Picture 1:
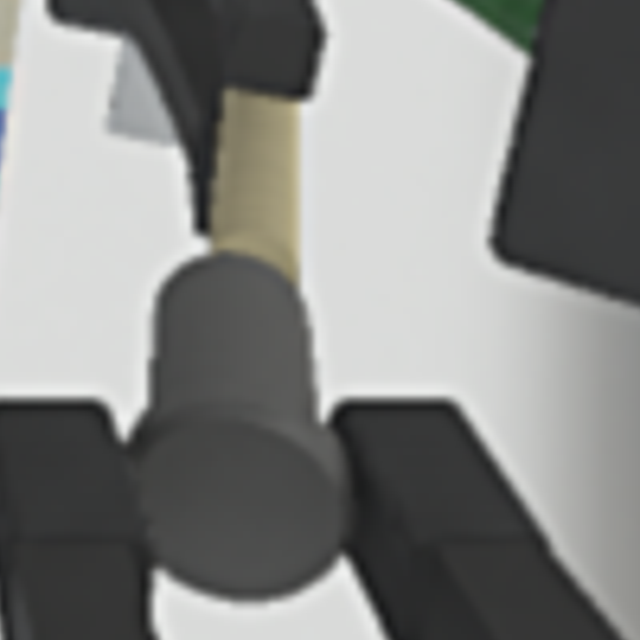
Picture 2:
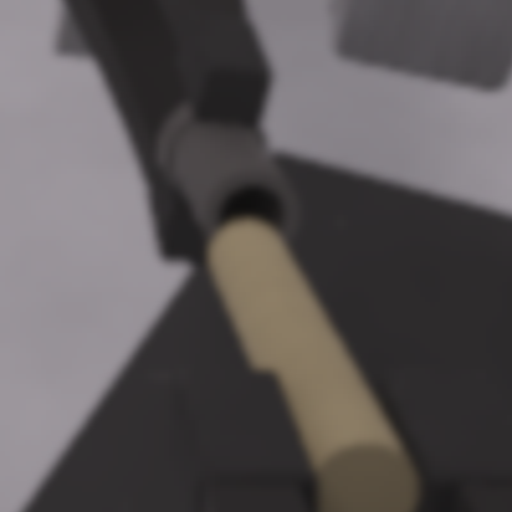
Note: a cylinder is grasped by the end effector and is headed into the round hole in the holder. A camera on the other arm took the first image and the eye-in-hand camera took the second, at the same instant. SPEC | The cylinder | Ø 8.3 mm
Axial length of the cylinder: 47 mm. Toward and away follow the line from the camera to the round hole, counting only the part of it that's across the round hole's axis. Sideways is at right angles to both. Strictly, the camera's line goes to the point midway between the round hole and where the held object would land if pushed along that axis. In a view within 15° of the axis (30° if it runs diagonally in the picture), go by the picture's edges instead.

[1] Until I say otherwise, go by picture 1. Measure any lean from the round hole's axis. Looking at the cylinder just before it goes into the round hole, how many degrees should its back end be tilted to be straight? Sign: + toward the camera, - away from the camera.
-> +3°
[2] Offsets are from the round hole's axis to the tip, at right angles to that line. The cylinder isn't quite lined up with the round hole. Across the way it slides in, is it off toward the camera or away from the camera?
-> away
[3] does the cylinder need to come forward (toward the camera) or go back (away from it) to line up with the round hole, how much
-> forward, 5.5 mm
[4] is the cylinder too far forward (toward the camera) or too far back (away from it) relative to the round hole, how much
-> too far back, 5.5 mm
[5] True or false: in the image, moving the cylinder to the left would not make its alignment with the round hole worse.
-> True
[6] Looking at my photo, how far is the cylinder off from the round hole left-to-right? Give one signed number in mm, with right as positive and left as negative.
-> +2.0 mm
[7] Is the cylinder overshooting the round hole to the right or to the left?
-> right
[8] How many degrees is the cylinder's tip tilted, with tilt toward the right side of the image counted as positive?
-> -2°
